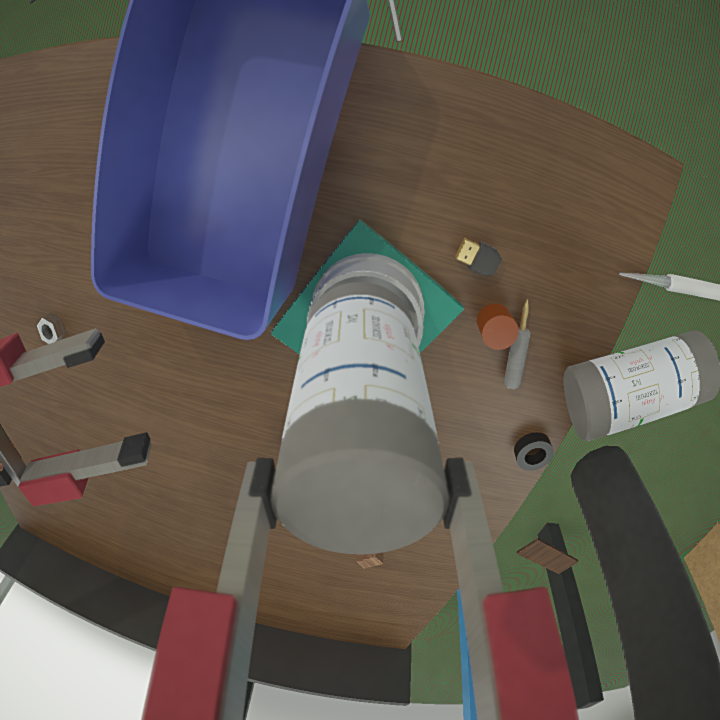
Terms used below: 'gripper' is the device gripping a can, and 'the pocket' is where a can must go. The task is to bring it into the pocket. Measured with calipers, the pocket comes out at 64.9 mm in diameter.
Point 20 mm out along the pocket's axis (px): (361, 342)
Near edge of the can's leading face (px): (368, 284)
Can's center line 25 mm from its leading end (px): (360, 353)

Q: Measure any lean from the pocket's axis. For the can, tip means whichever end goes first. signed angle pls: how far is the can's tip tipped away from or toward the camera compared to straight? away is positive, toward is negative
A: -4°

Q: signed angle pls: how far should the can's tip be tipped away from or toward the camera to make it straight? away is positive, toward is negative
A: +4°

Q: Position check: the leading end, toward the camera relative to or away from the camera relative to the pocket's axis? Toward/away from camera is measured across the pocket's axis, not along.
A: Toward

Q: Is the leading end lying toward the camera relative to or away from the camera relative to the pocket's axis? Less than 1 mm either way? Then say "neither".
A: Toward
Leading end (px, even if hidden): (360, 329)
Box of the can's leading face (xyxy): [311, 284, 408, 369]

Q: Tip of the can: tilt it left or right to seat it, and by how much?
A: Right by 6°
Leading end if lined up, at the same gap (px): (362, 340)
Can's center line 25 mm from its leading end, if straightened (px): (355, 349)
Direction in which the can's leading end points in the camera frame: [0.00, -0.55, 0.83]
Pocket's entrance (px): (364, 327)
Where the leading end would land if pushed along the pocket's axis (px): (362, 316)
